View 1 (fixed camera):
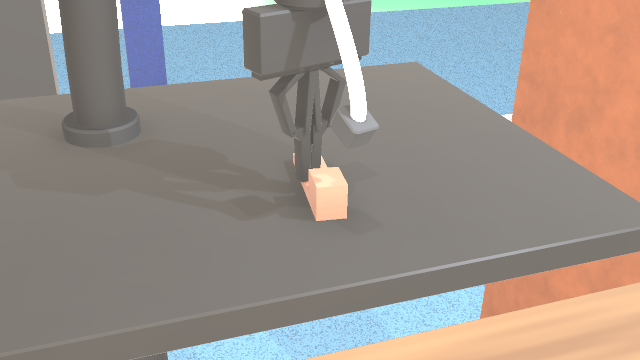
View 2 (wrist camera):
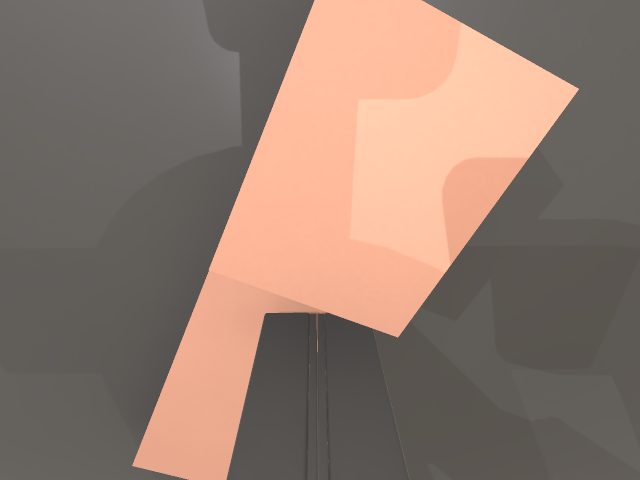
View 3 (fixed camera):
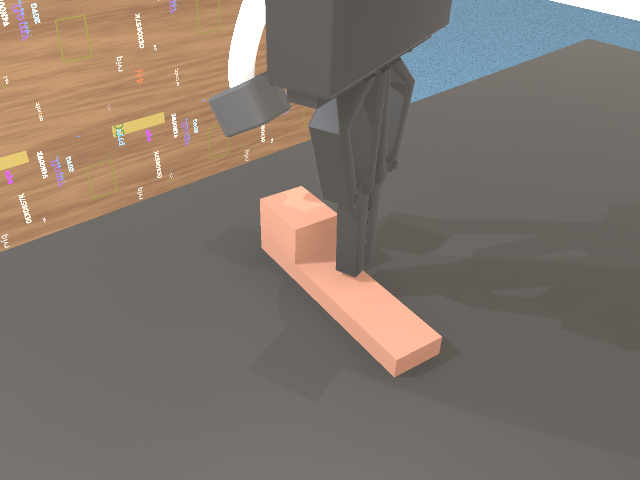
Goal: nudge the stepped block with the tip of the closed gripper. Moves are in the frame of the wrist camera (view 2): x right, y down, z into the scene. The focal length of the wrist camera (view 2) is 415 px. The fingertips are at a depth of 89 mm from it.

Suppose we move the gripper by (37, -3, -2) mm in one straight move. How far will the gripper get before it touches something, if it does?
All the way

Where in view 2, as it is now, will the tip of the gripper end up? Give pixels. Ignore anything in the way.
(494, 321)

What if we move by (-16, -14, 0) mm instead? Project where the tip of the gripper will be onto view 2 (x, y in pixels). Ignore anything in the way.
(242, 271)

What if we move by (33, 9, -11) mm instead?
(493, 399)

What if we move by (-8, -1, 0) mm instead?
(281, 329)

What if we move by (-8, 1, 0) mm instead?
(278, 342)
